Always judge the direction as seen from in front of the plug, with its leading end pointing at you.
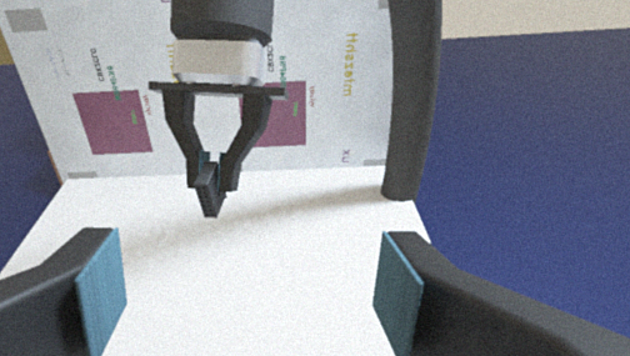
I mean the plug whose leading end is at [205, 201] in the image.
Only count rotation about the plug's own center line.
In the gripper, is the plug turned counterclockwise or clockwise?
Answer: counterclockwise
